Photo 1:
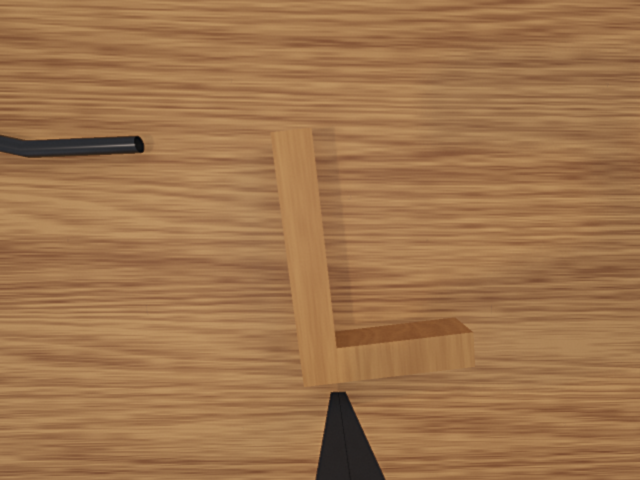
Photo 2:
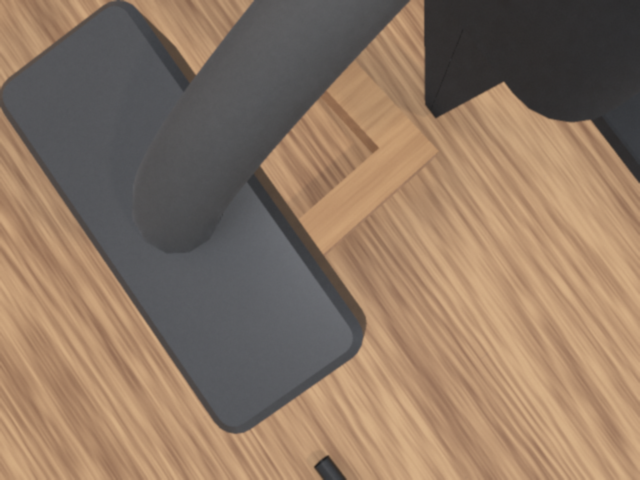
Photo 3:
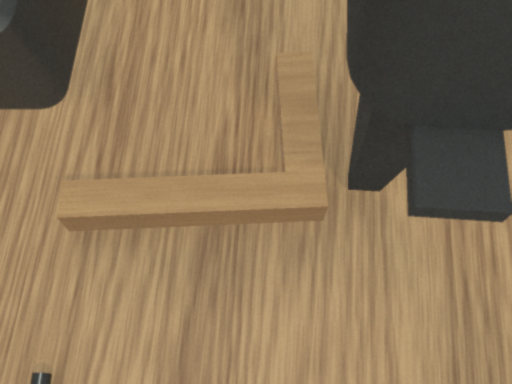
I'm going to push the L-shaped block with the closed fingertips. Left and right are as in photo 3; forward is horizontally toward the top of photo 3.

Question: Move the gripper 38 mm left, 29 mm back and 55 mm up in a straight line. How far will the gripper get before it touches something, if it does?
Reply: All the way
